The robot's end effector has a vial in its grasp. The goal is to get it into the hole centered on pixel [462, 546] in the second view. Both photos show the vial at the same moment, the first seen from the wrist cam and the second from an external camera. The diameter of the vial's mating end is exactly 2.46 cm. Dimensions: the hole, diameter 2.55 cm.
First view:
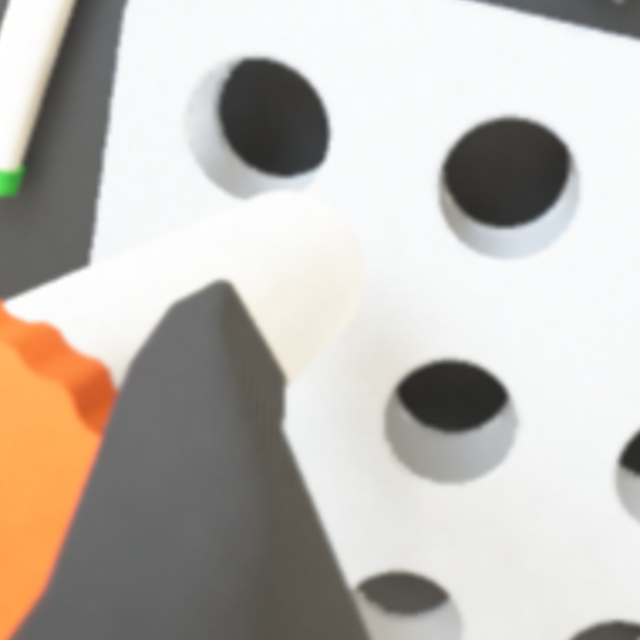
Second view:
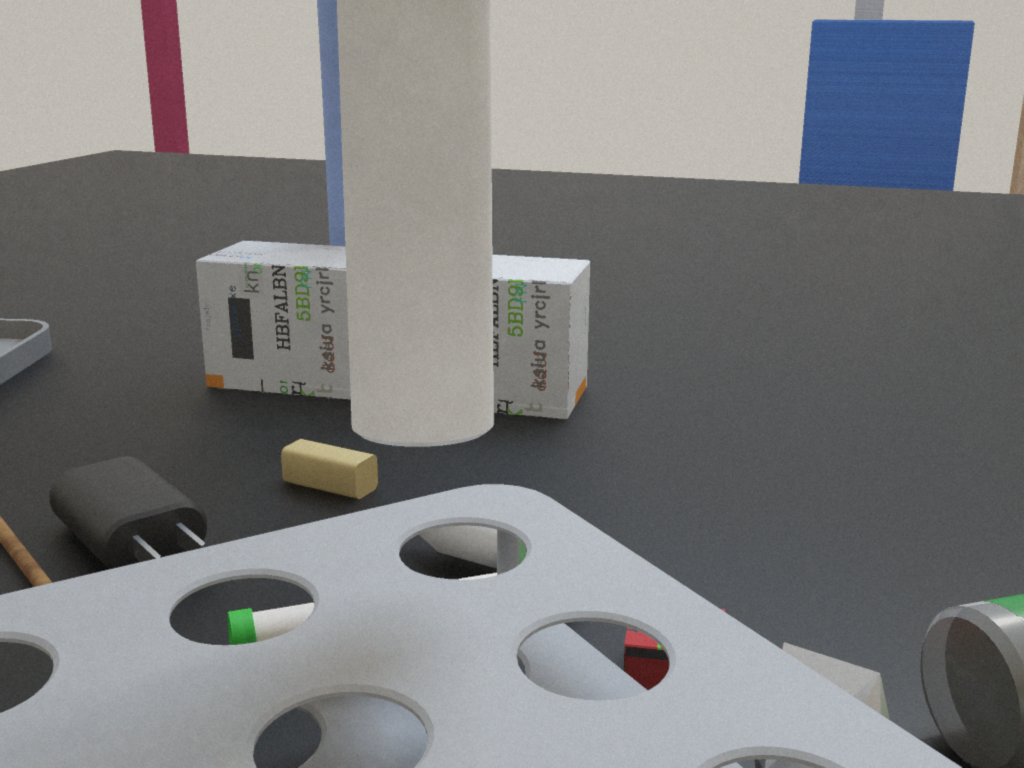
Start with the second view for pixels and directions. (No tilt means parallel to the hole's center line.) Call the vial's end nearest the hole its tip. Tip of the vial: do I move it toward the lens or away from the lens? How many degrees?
Away from the lens, 7°
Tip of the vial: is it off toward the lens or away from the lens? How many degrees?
Toward the lens, 7°
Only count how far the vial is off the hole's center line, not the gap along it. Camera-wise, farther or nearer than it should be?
Nearer
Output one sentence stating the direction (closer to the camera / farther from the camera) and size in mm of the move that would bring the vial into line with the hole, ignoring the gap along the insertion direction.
Move it 18.1 mm farther from the camera.
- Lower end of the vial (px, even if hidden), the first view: (289, 271)
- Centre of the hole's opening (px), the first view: (258, 132)
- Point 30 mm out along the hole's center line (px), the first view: (226, 158)
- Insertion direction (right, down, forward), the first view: [0.06, -0.36, 0.93]
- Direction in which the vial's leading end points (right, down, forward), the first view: [0.14, -0.28, 0.95]
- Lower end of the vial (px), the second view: (423, 429)
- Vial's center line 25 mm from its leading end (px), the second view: (420, 286)
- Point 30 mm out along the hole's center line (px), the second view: (461, 404)
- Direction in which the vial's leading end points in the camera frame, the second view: [0.00, 0.98, 0.21]
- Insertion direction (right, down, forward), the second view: [0.00, 0.95, 0.32]
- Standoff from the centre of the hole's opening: 0.0318 m
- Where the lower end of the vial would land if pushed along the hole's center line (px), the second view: (426, 592)
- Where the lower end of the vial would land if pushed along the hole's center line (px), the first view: (314, 229)
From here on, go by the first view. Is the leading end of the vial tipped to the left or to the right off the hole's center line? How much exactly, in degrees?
Right, 5 deg
